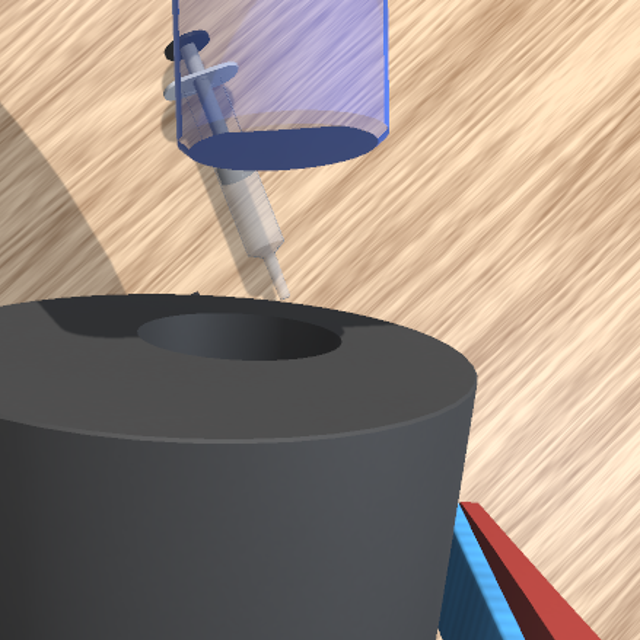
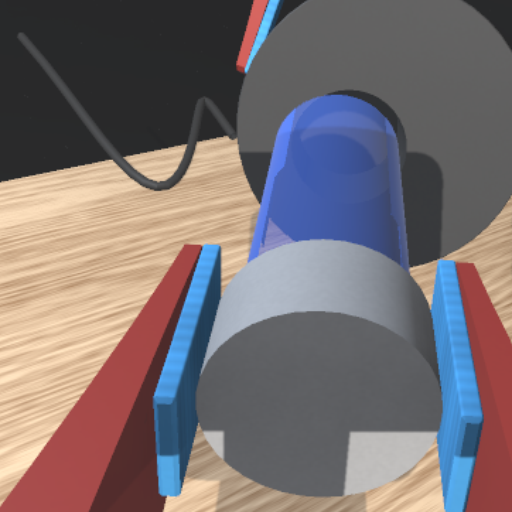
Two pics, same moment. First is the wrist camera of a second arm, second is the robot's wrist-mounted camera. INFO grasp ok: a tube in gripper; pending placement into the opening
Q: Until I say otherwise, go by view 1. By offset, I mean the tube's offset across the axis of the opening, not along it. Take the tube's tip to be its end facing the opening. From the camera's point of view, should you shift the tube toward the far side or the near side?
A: The far side
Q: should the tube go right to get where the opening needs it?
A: no
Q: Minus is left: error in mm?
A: 3.8 mm
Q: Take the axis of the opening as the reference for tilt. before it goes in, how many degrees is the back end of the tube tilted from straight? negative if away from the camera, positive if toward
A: -14°
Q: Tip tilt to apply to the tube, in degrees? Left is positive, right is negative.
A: +5°
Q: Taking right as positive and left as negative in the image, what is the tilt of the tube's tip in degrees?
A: 5°
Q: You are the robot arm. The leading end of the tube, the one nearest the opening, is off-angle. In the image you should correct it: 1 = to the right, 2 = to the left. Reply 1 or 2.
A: 2
